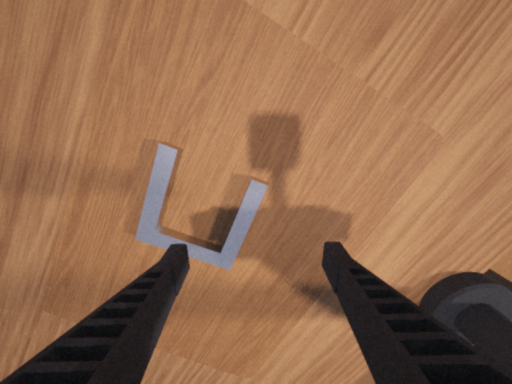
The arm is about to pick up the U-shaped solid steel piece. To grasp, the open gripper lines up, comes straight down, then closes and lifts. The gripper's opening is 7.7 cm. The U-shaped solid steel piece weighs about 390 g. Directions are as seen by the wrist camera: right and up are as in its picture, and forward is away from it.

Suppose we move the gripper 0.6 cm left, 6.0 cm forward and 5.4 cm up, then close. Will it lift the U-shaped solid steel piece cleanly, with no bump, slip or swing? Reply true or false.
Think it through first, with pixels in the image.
Open fingertips: (205, 172) and (292, 171)
Their height above the table: 0.8 cm
Way in: clear.
The fingers overlap it by 0.4 cm from their tips.
They only catch its edge, so the first finger pushes it aside.
Answer: false

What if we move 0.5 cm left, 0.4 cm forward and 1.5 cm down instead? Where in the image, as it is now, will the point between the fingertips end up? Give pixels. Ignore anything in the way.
(248, 277)

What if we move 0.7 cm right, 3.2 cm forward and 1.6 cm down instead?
(265, 263)

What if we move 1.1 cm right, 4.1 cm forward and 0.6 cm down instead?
(269, 246)

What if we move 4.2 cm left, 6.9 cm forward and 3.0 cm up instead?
(210, 198)

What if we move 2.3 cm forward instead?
(255, 245)

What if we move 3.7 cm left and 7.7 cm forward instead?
(217, 229)

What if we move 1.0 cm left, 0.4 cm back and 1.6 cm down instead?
(237, 286)

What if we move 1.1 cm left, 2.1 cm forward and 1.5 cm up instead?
(239, 223)
